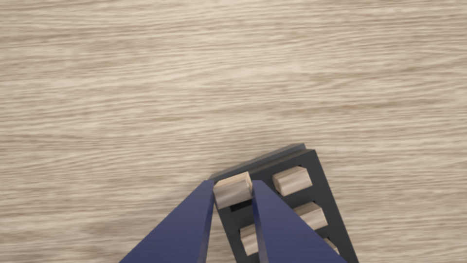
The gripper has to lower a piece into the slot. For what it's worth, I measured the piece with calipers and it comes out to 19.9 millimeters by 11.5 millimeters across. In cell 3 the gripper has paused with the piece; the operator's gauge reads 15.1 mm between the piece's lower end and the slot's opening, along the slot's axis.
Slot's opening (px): (242,197)
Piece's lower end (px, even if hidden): (236,184)
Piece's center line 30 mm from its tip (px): (233,191)
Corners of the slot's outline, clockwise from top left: (224,193), (254,182), (261,201), (231,212)
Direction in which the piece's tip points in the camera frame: [0.07, 0.03, 1.00]
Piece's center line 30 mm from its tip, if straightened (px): (236,190)
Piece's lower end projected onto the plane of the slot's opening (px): (235,181)
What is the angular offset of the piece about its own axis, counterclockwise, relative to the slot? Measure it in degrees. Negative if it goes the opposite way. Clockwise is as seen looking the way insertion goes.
-2.3
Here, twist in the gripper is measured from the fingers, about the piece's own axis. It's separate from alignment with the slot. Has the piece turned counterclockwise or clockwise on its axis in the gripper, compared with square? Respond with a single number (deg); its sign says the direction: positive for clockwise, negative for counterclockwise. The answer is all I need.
-18.6
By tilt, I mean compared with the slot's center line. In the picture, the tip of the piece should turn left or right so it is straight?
left
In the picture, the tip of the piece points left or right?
right
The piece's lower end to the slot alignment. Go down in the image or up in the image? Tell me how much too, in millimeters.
Down, 10.7 mm
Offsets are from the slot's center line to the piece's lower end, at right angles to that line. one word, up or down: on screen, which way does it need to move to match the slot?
down
